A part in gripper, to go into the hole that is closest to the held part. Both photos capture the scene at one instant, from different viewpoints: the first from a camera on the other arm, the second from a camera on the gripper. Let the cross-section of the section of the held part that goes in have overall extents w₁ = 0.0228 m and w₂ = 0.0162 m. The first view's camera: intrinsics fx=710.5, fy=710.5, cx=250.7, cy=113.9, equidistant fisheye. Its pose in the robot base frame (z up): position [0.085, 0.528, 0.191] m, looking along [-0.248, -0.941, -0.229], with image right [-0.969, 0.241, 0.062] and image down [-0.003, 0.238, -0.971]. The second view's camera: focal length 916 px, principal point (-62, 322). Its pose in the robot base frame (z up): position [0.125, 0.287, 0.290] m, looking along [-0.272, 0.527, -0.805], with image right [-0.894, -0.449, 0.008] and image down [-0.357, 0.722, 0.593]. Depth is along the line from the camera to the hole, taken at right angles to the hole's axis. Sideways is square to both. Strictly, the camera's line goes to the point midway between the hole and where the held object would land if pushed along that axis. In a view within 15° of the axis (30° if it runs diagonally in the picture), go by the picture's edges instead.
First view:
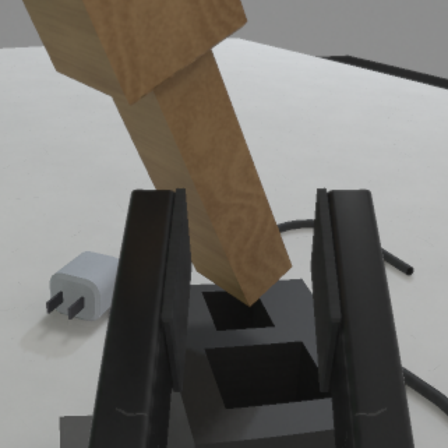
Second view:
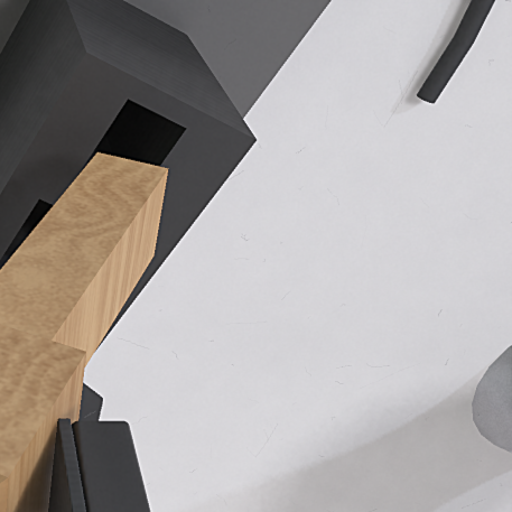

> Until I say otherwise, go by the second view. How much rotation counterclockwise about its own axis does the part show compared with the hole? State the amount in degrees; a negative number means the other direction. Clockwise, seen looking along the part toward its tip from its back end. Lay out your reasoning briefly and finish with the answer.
Across its tip, its midline runs from (99, 195) to (157, 209)
Matched to the hole, that would run from (103, 184) to (152, 220)
So it's rolled about 27° counterclockwise
Answer: 27
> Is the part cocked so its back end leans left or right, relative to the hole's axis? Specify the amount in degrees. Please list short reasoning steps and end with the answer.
Tip at (128, 202)
50 mm back along its center line: (42, 323)
If it were straight, that would be at (175, 334)
The difference has a component of 120.4 px left
At about 5.37 px/mm, that's 120.4 / 5.37 = 22.4 mm
Its back end leans asin(22.4 / 50) = 27° that way, so its tip points right
Answer: Left, 27°
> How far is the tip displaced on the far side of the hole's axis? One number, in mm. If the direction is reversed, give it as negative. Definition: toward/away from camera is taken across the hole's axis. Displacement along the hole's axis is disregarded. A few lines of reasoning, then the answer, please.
The second view: tip at (128, 202), hole at (129, 154)
The first view: tip at (244, 272), hole at (237, 308)
Let g be the gap along the axis, d the offset away from the second view's camera, and s the offset to the right in the second view
s ≈ -4.3 mm
In the second view it looks 10.0 mm out along the axis: 0.48 g + 0.88 d + 0.02 s = 10.0
In the first view it looks 10.2 mm out along the axis: 0.87 g - 0.2 d + 0.44 s = 10.2
Solving: g = 14.7 mm, d = 3.4 mm
Answer: 3.4
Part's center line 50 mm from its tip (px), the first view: (182, 128)
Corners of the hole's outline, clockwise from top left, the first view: (201, 291), (254, 289), (275, 326), (216, 331)
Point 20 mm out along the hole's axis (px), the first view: (240, 246)
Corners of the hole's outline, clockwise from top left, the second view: (127, 98), (186, 128), (131, 206), (75, 179)
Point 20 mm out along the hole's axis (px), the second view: (145, 194)
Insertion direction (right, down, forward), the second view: [-0.01, -0.59, 0.80]
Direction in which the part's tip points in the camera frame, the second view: [0.47, -0.55, 0.69]
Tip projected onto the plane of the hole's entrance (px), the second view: (117, 173)
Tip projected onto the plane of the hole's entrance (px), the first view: (241, 318)
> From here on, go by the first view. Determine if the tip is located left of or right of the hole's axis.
Right
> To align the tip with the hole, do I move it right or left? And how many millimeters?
Left, 1.5 mm
